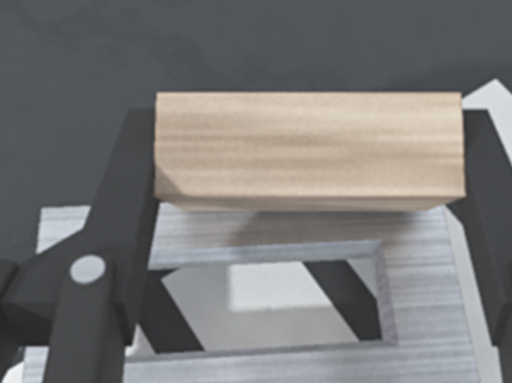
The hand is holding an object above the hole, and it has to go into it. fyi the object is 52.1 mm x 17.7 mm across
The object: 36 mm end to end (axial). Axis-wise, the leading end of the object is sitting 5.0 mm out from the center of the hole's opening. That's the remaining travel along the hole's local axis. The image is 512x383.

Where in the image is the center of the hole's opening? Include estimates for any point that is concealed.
(250, 298)
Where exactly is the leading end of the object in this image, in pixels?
(305, 169)
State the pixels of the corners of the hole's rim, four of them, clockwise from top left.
(118, 261), (374, 248), (387, 336), (113, 354)
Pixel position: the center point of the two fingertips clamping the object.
(307, 130)
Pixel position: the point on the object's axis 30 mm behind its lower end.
(308, 148)
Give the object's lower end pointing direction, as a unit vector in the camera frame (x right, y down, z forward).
[0.00, 0.20, 0.98]
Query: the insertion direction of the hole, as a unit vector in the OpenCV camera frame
[-0.06, 0.56, 0.83]
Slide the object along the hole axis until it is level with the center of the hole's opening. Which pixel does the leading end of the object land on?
(303, 180)
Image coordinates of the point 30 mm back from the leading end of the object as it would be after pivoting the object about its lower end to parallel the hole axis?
(318, 88)
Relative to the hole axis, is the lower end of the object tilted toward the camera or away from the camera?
Away
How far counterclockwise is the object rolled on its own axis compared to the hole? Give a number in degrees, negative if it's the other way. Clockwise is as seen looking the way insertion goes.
-4
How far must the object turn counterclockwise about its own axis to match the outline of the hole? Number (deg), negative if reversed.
4
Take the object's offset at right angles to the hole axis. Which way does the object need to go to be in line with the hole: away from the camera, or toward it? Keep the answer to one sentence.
It needs to go toward the camera.
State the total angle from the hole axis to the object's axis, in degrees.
23°
